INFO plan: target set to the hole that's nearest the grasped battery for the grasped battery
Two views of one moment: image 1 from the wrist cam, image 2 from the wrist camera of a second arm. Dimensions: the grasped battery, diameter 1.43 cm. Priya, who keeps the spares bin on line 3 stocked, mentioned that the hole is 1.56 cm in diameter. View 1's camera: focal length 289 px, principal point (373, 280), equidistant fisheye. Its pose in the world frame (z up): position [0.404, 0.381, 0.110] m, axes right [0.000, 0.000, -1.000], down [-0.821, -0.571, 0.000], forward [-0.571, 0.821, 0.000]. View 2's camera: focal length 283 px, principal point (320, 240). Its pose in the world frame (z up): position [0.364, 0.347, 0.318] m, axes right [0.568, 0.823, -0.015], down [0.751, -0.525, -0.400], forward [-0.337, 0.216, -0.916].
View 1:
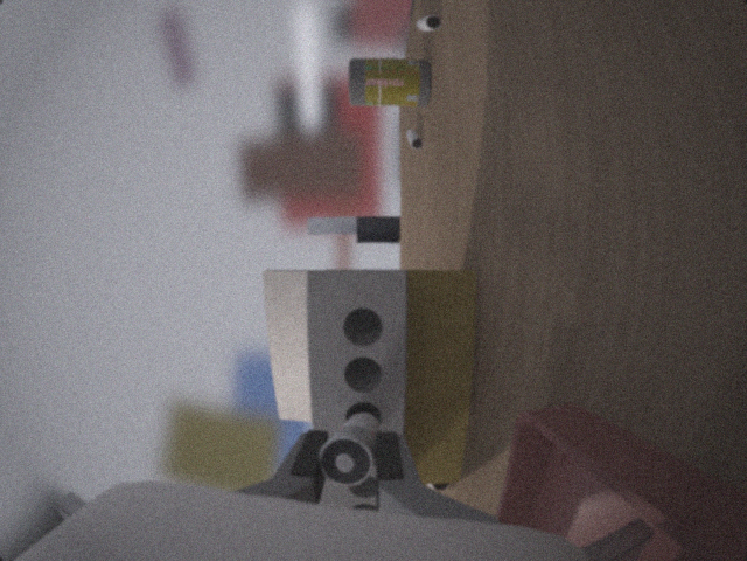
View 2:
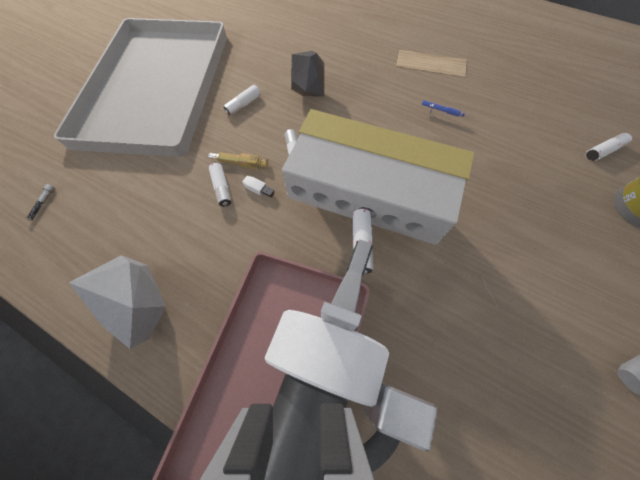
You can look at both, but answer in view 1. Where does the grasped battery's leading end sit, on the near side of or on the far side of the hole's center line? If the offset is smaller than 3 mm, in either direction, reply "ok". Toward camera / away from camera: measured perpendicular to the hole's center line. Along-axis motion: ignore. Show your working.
View 1: leading end at (363, 428), hole at (363, 418)
View 2: leading end at (361, 213), hole at (367, 212)
Let g be the gap along the axis, d the offset away from view 1's camera, and s the offset to the right in view 1
s ≈ 0.1 mm
In view 1 it looks 4.6 mm out along the axis: 0.46 g + 0.89 d = 4.6
In view 2 it looks 1.9 mm out along the axis: 0.86 g - 0.02 d + 0.5 s = 1.9
Solving: g = 2.2 mm, d = 4.0 mm
=> Far side

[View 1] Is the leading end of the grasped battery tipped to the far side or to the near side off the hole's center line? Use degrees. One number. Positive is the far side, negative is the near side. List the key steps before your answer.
Leading end at (363, 428)
50 mm back along its center line: (345, 462)
If it were straight, that would be at (357, 510)
The difference has a component of 41.2 px to the near side
At about 2.62 px/mm, that's 41.2 / 2.62 = 15.7 mm
Its back end leans asin(15.7 / 50) = 18° that way, so its leading end points to the far side
=> 18

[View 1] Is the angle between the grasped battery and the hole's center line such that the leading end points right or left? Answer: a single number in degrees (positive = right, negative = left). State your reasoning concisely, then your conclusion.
Leading end at (363, 428)
50 mm back along its center line: (345, 462)
If it were straight, that would be at (357, 510)
The difference has a component of 14.9 px left
At about 3.8 px/mm, that's 14.9 / 3.8 = 3.9 mm
Its back end leans asin(3.9 / 50) = 4° that way, so its leading end points right
=> 4
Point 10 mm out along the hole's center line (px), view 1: (362, 429)
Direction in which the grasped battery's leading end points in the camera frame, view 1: [0.06, 0.32, 0.95]
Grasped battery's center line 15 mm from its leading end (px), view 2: (362, 229)
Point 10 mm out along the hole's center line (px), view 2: (363, 223)
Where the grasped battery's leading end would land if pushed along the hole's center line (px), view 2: (362, 211)
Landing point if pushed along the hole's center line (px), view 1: (363, 426)

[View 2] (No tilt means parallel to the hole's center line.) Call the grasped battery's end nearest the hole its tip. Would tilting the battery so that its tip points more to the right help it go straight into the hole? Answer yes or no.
yes

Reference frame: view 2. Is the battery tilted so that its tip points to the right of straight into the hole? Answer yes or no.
no
